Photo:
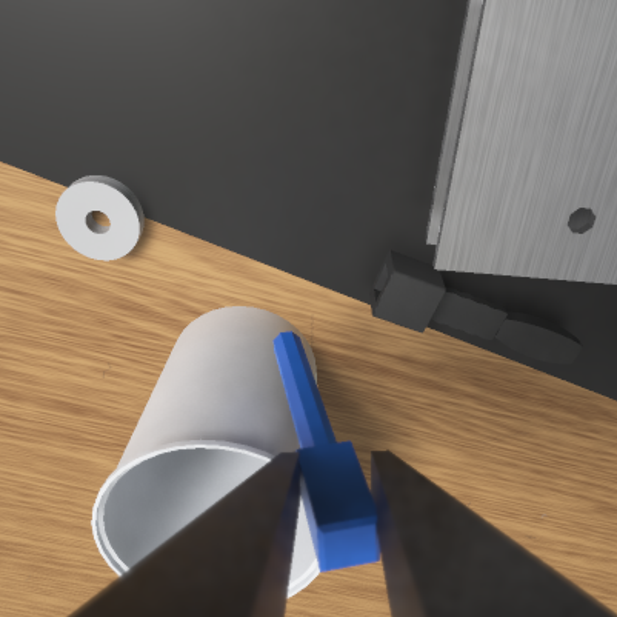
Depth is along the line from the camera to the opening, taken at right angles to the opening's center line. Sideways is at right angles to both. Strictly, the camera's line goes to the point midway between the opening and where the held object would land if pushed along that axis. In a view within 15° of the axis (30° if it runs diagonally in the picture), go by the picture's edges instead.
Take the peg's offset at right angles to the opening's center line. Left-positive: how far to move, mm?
-90.4 mm
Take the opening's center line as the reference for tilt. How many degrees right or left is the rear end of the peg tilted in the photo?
11° right.
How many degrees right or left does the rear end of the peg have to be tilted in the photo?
11° left.
